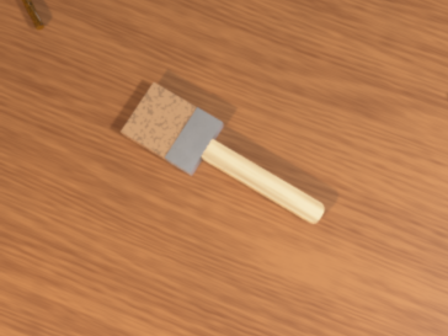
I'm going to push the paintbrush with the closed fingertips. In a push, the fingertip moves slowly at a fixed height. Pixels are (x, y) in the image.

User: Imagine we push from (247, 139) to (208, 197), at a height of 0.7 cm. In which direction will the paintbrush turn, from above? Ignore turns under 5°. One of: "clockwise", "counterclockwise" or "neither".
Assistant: clockwise
